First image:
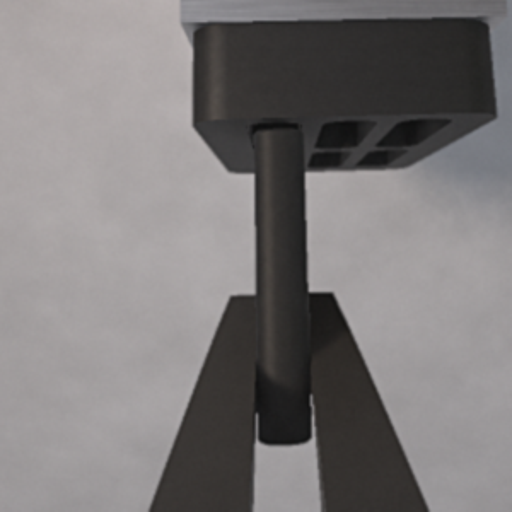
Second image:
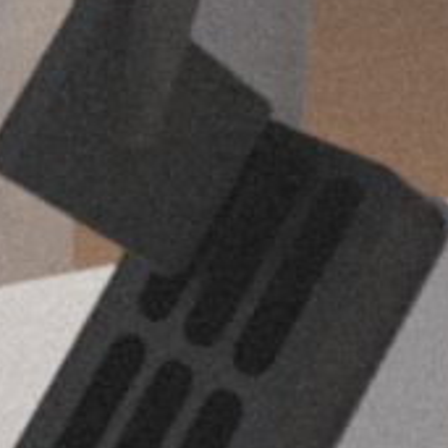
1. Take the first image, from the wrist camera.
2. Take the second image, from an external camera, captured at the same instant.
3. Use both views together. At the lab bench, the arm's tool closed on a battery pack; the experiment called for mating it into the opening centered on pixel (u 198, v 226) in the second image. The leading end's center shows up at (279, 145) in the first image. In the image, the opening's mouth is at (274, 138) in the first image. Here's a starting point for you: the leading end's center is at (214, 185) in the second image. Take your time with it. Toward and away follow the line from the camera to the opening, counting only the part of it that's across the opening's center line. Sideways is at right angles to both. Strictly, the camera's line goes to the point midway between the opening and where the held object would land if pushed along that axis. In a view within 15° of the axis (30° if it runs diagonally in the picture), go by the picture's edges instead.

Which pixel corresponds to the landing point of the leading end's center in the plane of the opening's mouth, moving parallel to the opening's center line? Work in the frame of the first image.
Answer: (278, 132)
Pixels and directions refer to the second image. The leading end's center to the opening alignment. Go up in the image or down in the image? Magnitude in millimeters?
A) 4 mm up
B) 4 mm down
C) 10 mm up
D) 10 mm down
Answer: D
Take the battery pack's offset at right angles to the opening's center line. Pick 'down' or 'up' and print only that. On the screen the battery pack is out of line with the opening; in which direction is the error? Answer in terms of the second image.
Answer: up
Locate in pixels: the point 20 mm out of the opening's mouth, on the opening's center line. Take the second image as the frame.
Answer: (143, 191)
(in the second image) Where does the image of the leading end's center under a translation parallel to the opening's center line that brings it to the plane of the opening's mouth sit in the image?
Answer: (222, 190)
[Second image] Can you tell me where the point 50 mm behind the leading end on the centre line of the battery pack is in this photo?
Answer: (69, 84)
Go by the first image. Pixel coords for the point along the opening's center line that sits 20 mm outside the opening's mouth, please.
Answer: (276, 224)
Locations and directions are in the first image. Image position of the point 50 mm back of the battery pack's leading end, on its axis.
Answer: (283, 384)
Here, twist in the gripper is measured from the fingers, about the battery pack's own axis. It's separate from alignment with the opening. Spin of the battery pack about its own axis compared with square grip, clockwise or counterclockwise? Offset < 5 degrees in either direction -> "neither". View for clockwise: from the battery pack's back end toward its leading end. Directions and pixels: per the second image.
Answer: neither
